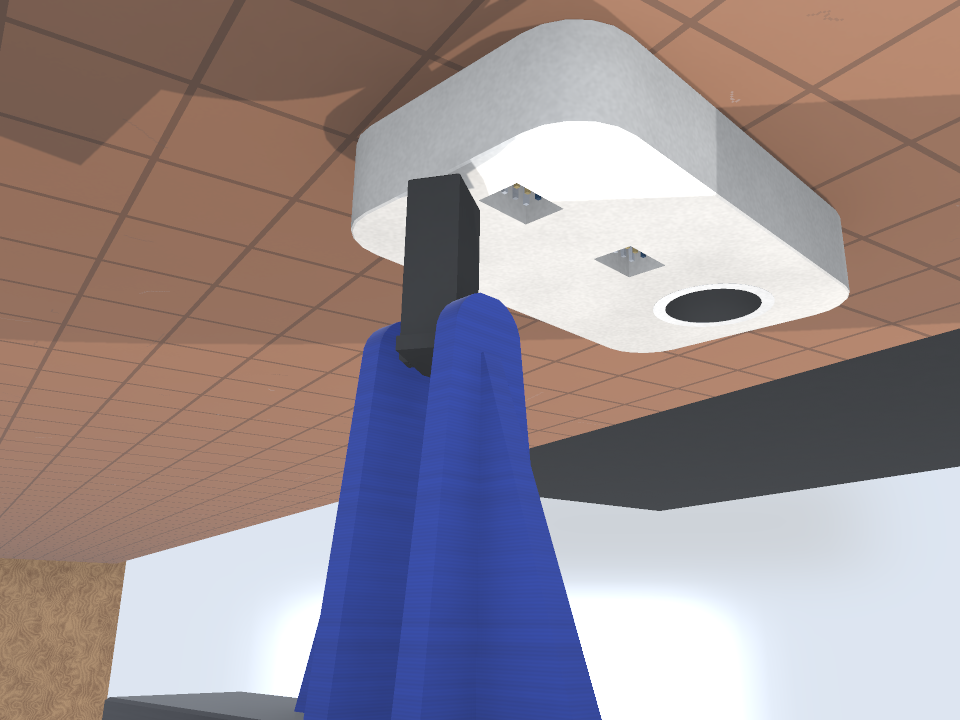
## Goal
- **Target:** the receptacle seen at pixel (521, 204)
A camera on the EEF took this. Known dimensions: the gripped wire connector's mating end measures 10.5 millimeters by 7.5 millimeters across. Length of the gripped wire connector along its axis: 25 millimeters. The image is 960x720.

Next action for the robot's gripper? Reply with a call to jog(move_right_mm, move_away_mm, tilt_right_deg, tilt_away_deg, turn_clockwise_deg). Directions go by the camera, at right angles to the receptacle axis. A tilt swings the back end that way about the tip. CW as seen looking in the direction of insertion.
jog(11.3, 7.9, 0, 1, -29)
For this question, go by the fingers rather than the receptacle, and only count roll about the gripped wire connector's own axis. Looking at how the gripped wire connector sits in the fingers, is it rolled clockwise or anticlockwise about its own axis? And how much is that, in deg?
Clockwise, 30 deg
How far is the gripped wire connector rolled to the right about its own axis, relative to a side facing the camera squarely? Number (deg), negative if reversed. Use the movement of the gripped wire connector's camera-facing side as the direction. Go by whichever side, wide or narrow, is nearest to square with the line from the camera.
-18
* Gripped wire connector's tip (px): (445, 194)
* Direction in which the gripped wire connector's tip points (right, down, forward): [0.01, -0.95, 0.33]
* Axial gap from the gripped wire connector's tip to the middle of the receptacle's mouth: 2.7 mm
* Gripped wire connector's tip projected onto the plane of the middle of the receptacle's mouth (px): (445, 177)
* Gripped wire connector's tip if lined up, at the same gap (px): (521, 220)
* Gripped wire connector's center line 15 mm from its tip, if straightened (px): (442, 291)
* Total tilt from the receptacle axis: 1 deg
